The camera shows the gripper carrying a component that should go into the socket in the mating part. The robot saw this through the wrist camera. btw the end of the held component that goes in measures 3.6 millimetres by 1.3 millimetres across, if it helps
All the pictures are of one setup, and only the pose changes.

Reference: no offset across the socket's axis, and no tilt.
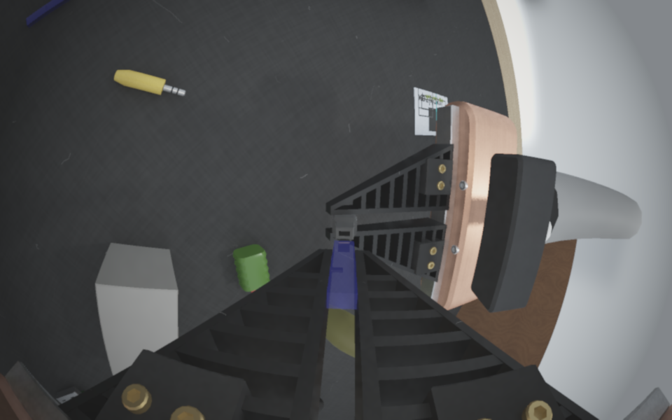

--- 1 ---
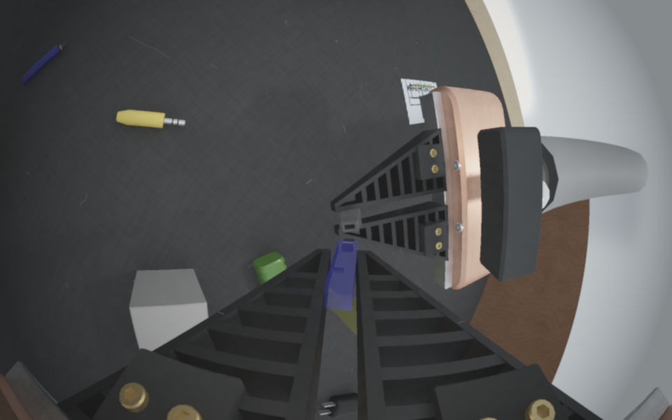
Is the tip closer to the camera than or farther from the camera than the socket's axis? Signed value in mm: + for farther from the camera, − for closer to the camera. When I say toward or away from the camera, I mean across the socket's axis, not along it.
-0.1
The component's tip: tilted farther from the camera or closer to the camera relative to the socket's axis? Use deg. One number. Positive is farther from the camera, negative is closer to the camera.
-0.4
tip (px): (349, 239)

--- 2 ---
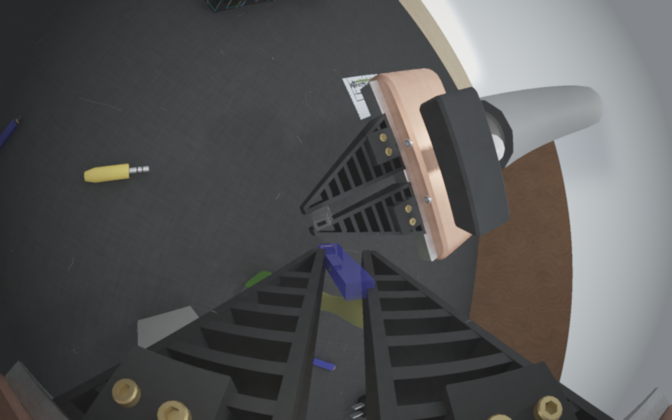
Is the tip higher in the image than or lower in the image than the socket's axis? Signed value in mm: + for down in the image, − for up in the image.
+2.1
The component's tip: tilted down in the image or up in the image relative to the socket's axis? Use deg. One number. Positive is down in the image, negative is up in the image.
+3.2
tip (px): (323, 244)
